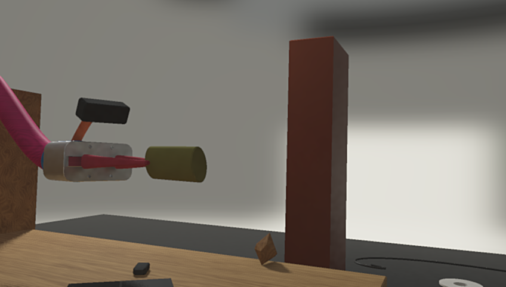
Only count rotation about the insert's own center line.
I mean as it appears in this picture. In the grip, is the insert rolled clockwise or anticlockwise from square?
anticlockwise
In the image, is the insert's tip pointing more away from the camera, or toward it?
toward
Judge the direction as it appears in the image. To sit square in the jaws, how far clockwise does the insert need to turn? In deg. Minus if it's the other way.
13
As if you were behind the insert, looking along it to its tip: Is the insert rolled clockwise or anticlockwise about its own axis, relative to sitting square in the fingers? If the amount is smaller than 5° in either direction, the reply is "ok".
clockwise
